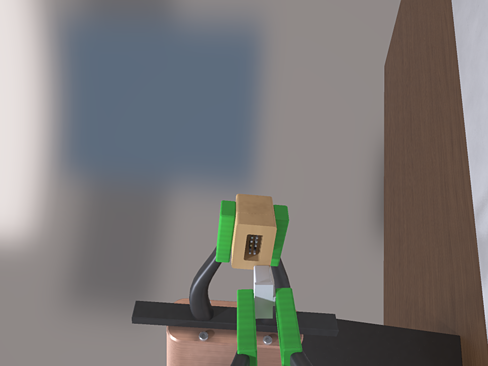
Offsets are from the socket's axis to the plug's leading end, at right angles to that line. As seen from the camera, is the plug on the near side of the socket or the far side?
far
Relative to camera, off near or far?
Far
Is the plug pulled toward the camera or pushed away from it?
pushed
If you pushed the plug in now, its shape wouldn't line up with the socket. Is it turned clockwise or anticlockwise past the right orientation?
It's turned anticlockwise past it.
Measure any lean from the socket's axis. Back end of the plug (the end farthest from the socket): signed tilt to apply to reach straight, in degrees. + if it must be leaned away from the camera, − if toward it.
14°
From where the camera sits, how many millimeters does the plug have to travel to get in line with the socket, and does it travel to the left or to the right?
2.4 mm, to the left
